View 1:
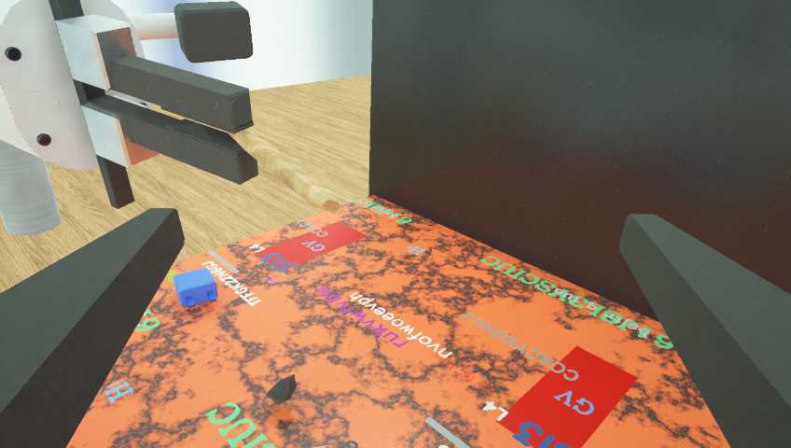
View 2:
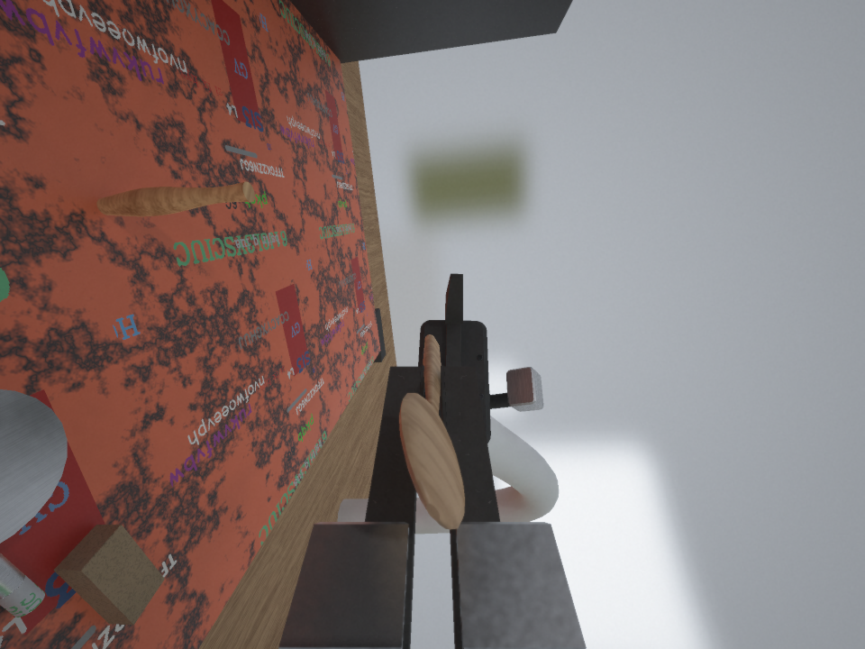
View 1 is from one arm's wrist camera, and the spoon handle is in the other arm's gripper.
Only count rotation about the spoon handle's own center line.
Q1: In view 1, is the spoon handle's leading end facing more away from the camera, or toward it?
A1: toward

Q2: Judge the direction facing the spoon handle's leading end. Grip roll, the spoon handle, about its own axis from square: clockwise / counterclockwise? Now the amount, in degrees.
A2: clockwise, 31°

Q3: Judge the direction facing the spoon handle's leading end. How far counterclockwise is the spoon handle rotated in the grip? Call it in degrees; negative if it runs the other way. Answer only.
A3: -31

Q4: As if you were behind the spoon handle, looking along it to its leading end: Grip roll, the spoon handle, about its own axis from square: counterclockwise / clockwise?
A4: counterclockwise
